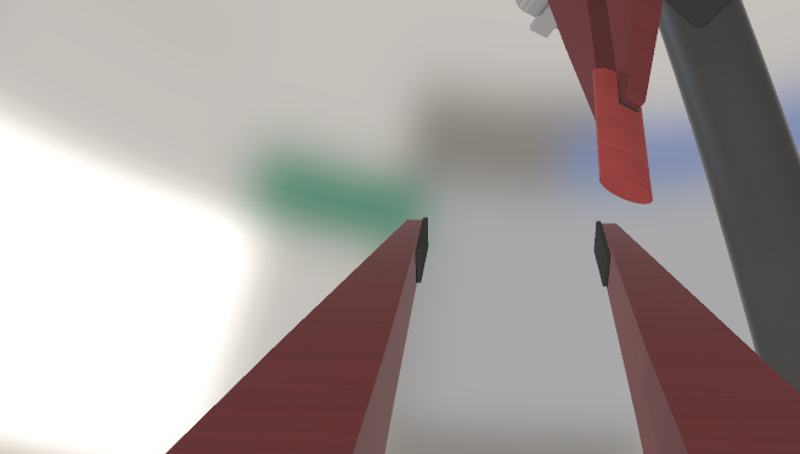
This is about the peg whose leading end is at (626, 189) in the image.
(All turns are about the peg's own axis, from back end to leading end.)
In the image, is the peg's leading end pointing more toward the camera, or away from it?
Toward
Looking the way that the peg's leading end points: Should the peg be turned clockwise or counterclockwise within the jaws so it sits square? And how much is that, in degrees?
Clockwise, 4°
